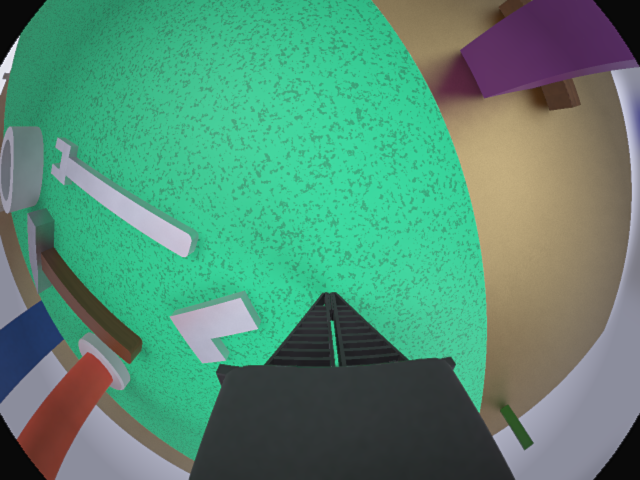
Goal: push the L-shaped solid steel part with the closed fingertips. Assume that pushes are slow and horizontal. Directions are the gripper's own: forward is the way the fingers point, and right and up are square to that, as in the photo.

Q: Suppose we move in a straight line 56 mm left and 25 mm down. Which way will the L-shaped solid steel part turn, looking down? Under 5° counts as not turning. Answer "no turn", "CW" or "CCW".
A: no turn

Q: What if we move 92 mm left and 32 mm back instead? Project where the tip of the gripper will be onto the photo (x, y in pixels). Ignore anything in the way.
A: [178, 317]

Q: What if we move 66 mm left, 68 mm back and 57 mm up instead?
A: [151, 243]
